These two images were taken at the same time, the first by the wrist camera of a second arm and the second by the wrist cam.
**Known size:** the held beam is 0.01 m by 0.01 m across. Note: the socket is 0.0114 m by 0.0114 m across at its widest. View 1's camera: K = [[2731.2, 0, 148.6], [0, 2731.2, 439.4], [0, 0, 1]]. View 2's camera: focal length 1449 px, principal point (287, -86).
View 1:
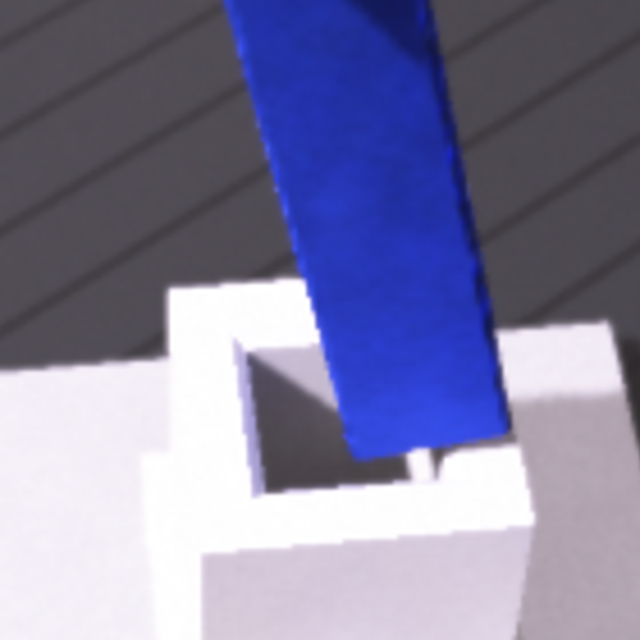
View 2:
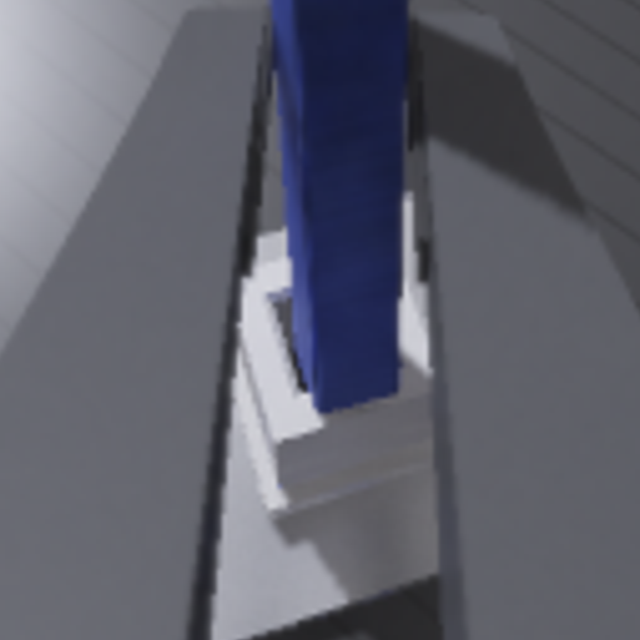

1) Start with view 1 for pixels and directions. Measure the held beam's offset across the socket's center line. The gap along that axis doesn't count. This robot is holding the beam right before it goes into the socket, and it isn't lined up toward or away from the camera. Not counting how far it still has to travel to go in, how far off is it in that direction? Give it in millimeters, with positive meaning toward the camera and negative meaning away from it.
-1.1 mm

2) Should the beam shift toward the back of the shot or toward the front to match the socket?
Toward the front

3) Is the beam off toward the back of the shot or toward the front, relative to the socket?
Toward the back

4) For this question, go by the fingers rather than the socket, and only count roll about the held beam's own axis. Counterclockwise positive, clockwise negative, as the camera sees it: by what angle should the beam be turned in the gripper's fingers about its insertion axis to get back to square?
-17.3°

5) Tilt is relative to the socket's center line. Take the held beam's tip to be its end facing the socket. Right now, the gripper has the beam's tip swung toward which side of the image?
Right

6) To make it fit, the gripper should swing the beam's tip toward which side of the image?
Left

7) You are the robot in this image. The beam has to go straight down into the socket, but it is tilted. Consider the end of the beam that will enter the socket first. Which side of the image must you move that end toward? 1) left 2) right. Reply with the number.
1

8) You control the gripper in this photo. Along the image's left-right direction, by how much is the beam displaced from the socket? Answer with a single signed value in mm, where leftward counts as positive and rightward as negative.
-4.7 mm

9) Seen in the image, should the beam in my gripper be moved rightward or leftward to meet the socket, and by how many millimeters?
Leftward, 4.7 mm

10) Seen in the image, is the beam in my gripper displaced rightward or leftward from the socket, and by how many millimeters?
Rightward, 4.7 mm
